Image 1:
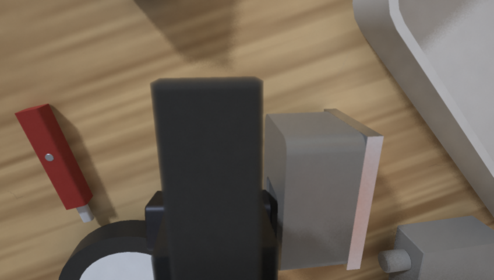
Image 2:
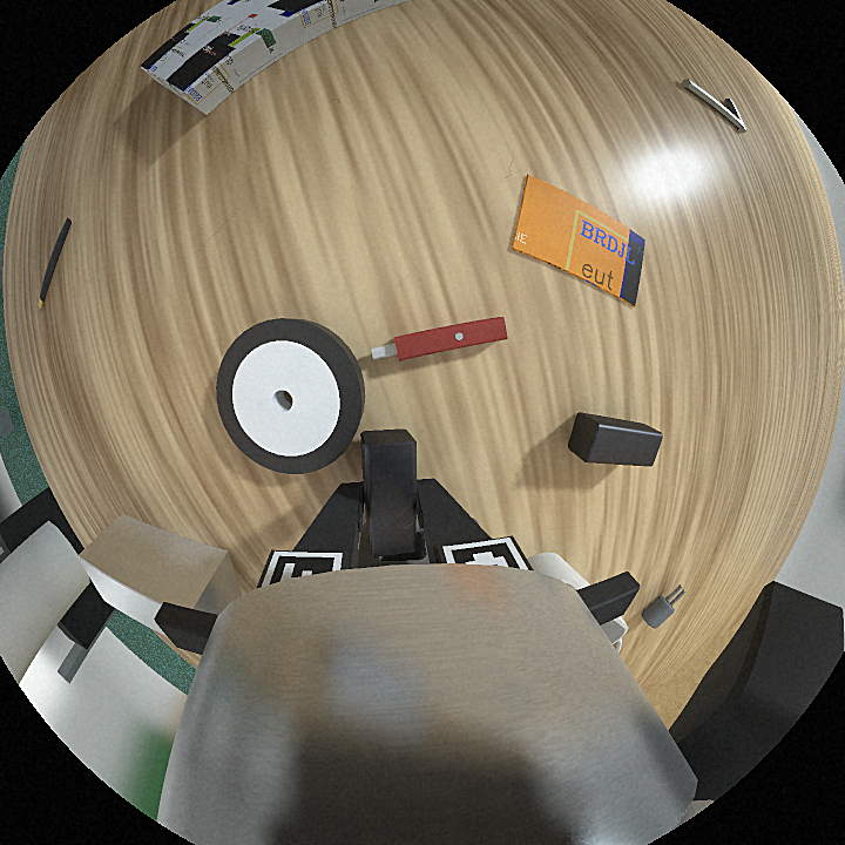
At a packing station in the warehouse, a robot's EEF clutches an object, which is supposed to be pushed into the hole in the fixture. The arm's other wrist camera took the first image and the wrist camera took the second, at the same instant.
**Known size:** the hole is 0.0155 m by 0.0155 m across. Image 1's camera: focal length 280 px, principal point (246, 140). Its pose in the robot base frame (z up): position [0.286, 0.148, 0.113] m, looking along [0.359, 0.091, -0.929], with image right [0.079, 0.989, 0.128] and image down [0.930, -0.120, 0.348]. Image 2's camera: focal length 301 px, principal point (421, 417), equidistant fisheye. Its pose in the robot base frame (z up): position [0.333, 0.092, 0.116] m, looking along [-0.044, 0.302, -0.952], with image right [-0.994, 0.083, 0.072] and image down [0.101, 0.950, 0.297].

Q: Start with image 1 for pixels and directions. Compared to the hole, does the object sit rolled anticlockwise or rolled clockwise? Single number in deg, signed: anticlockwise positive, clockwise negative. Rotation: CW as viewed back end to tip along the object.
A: 11

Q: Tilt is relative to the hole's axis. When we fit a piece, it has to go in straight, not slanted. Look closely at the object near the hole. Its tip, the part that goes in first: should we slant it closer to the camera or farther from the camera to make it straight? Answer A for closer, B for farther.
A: B

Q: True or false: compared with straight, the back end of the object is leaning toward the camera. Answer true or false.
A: false

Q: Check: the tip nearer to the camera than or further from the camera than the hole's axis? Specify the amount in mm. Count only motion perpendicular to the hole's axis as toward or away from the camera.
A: further, 1.7 mm

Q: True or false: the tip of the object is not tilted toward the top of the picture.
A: True

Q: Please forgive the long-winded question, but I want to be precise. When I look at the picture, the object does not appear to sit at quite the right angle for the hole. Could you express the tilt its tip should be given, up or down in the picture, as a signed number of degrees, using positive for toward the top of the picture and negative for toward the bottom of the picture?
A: +3°

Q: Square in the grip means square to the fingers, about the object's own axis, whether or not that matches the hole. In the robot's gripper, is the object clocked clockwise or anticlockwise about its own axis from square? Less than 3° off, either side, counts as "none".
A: anticlockwise
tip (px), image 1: (268, 217)
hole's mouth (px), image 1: (271, 208)
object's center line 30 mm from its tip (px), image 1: (177, 218)
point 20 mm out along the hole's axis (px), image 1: (210, 213)
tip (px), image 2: (390, 542)
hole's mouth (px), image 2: (400, 543)
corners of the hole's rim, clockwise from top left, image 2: (378, 530), (421, 529), (424, 558), (376, 559)
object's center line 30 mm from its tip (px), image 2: (387, 461)
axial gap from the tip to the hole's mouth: 0.8 mm
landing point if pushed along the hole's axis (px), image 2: (390, 544)
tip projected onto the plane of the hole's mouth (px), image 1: (271, 216)

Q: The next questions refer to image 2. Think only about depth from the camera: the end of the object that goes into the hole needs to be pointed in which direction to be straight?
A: Away from the camera
